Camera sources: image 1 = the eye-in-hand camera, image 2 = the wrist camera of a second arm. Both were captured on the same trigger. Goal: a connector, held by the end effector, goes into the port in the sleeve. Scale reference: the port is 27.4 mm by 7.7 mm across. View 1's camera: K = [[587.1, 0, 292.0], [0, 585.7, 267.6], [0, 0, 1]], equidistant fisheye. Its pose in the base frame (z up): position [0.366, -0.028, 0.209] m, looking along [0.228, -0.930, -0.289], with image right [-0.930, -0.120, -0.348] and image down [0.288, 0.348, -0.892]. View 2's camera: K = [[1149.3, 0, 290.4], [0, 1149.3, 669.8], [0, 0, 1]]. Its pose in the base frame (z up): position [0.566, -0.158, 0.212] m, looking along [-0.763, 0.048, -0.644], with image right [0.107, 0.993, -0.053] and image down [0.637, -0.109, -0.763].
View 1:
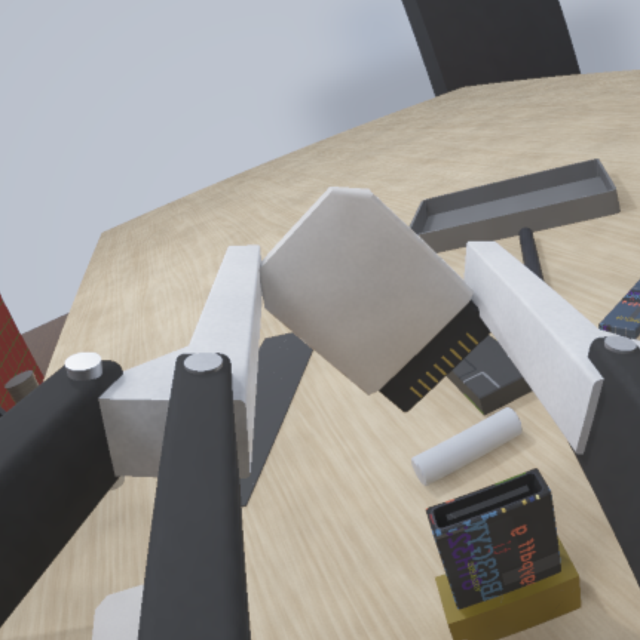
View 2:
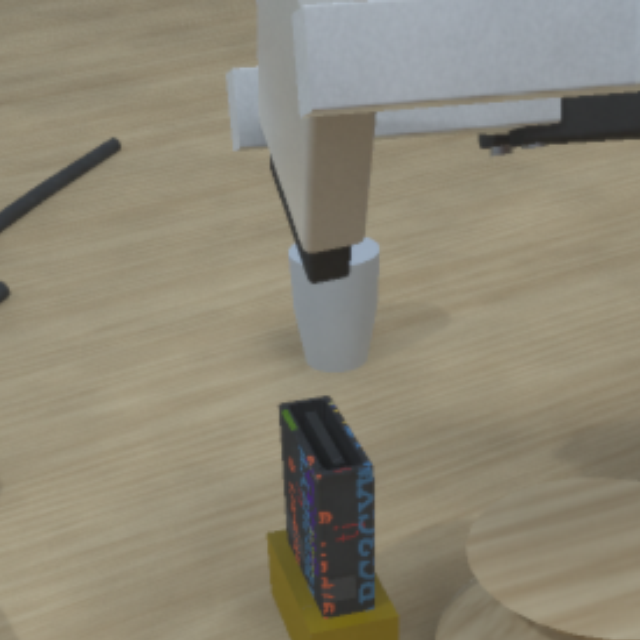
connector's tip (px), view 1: (447, 365)
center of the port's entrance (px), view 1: (487, 500)
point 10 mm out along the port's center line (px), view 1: (480, 472)
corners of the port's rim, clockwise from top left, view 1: (432, 509), (533, 472), (543, 490), (438, 529)
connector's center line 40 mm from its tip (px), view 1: (308, 240)
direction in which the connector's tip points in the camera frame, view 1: [0.74, 0.65, 0.15]
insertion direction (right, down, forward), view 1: [0.35, 0.89, 0.29]
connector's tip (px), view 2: (309, 220)
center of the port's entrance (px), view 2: (324, 433)
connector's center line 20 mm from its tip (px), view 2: (312, 123)
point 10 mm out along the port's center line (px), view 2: (322, 385)
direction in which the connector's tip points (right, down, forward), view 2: [-0.01, 0.38, 0.93]
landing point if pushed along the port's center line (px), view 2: (318, 436)
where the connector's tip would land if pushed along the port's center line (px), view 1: (482, 498)

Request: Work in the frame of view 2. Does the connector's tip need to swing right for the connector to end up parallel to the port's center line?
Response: yes

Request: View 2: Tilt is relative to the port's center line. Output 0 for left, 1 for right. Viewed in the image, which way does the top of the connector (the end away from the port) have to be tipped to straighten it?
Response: 0

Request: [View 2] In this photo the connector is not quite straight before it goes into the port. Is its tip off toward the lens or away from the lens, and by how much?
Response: Away from the lens, 28°

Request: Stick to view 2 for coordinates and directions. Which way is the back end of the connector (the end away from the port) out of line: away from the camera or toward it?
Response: Toward it

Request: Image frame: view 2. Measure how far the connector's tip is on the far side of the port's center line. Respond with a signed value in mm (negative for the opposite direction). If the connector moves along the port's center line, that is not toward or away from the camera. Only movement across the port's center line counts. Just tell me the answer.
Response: -1

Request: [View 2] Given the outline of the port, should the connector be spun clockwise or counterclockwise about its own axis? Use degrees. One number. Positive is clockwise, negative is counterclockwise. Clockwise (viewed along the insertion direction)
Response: 0

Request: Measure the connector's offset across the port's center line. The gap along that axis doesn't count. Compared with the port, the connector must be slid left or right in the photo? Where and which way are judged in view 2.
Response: Right

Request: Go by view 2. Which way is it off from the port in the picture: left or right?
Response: Left

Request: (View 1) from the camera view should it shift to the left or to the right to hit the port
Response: to the right

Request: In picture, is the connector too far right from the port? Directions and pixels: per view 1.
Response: No
